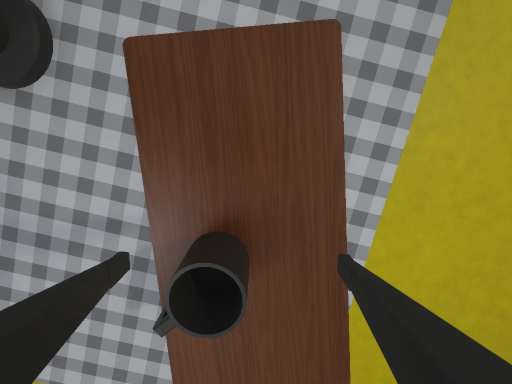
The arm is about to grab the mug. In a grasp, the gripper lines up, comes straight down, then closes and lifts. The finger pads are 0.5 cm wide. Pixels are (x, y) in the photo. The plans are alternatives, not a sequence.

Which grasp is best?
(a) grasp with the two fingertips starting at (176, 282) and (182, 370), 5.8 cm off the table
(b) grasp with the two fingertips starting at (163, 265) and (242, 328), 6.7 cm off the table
(b)

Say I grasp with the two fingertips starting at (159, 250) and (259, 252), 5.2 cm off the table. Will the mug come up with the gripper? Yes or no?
No

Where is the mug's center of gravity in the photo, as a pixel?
(208, 279)

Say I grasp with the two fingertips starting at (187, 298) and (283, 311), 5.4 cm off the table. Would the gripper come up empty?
Yes

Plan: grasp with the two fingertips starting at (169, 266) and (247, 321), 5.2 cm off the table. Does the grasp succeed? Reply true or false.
true

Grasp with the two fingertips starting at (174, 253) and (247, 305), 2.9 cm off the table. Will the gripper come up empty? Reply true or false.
false

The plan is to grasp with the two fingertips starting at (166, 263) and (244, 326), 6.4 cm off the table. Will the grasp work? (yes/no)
yes

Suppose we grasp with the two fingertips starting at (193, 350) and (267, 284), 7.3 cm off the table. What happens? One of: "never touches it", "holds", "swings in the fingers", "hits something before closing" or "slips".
slips

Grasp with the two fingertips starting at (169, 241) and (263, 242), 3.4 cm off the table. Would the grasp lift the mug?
No

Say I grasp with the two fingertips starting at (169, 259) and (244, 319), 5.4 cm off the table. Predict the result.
It's held firmly, and lifts cleanly.

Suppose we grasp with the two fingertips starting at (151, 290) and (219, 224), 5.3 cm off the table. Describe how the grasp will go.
A finger catches its edge, and pushes it aside.

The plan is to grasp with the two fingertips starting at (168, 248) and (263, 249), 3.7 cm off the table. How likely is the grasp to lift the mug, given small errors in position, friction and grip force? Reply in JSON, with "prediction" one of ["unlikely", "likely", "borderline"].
{"prediction": "borderline"}
